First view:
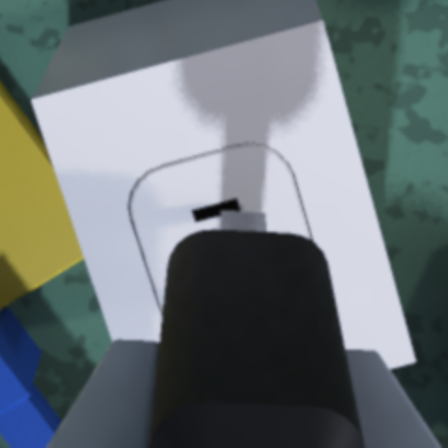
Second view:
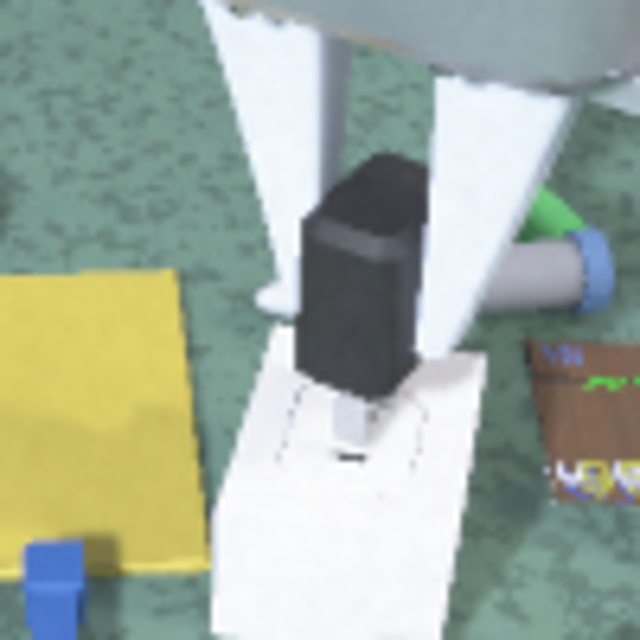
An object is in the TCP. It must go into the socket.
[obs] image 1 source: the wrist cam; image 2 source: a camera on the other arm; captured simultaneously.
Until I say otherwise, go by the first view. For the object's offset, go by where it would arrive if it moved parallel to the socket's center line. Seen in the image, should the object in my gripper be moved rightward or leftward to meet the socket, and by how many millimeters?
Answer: Leftward, 2 mm
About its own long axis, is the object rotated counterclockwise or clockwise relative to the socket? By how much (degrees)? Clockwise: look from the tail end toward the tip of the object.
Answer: 19° clockwise
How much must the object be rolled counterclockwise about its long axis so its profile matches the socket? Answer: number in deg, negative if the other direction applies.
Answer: 19
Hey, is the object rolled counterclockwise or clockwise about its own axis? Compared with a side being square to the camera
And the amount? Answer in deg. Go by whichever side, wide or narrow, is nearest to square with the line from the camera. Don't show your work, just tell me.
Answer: 5° clockwise
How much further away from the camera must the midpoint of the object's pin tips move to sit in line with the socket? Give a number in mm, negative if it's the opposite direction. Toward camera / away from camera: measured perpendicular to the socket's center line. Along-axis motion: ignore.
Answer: 1
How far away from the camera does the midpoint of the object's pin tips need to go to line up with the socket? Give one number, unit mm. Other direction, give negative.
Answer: 1
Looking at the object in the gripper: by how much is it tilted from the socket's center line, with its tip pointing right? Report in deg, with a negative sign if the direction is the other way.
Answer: 0
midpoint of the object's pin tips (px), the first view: (240, 256)
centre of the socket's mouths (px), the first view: (227, 249)
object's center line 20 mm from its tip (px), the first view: (243, 349)
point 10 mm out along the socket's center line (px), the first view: (228, 290)
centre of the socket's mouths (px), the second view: (353, 434)
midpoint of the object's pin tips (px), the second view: (364, 424)
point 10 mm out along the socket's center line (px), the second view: (357, 392)
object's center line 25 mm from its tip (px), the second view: (374, 315)
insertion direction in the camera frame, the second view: [0.03, 0.78, 0.63]
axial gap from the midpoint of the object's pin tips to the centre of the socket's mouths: 3 mm
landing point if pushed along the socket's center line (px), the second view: (363, 435)
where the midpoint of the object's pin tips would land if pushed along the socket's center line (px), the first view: (239, 245)
